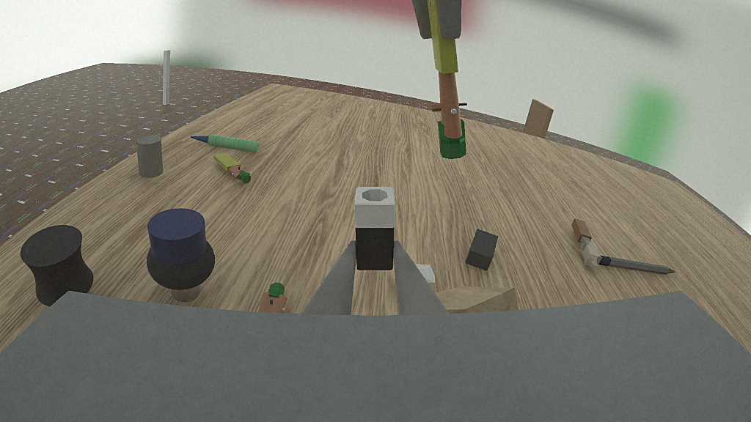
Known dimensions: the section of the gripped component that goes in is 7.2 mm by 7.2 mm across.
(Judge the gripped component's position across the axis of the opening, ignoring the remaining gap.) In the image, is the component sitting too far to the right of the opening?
Yes
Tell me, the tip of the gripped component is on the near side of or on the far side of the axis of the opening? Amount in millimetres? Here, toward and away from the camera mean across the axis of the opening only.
5 mm to the far side
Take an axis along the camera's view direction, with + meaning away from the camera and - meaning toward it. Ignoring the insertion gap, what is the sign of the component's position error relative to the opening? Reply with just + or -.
+
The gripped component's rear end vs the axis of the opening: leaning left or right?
Left
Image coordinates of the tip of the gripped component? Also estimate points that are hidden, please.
(453, 154)
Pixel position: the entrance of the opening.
(374, 194)
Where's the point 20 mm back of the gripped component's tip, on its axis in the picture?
(447, 87)
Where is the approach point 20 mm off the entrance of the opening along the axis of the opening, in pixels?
(374, 129)
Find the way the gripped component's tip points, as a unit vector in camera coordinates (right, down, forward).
[0.14, 0.87, 0.47]
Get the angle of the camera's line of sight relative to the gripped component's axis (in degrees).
69
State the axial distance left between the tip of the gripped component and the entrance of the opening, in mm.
12
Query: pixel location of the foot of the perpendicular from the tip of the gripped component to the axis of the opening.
(374, 156)
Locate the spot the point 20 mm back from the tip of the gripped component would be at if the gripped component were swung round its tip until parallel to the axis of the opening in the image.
(458, 87)
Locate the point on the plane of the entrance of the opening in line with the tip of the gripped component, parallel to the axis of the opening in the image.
(449, 191)
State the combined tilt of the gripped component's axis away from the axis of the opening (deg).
8
